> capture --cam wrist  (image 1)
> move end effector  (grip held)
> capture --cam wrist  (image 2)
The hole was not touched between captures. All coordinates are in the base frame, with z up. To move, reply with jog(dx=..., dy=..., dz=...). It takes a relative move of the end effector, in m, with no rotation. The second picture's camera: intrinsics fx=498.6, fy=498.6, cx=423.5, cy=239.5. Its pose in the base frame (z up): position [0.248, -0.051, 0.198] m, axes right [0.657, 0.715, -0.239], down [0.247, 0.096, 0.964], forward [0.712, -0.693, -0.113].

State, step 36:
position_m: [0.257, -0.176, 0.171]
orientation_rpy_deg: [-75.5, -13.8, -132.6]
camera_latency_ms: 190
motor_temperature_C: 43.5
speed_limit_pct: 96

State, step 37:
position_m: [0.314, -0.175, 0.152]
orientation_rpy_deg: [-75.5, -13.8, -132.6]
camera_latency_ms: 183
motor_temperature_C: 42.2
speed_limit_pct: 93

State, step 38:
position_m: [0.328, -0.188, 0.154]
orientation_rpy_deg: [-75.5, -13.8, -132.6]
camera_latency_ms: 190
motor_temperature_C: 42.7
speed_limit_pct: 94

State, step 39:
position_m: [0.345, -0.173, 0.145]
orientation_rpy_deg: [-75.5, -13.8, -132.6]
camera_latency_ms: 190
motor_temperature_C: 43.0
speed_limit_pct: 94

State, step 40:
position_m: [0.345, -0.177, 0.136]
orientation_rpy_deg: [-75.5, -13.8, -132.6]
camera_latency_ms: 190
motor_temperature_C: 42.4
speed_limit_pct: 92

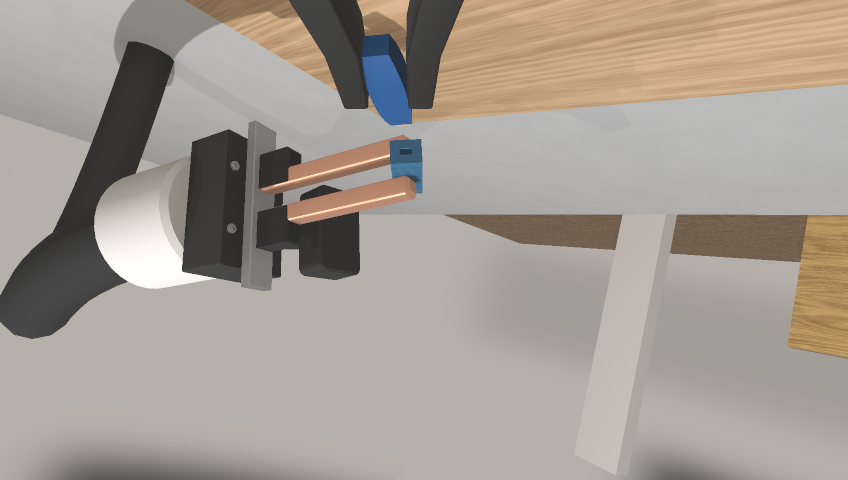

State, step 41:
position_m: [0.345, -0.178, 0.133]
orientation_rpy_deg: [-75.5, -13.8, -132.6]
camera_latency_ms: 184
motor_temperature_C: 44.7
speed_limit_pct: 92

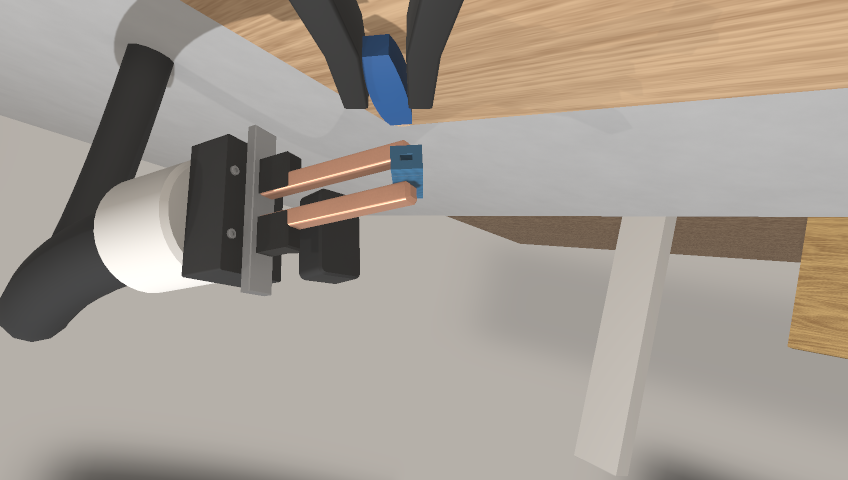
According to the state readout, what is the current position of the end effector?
[0.345, -0.178, 0.133]
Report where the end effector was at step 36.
[0.257, -0.176, 0.171]
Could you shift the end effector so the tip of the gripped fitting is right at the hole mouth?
jog(dx=0.019, dy=-0.015, dz=0.006)
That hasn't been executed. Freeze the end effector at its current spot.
jog(dx=0.000, dy=0.000, dz=0.000)
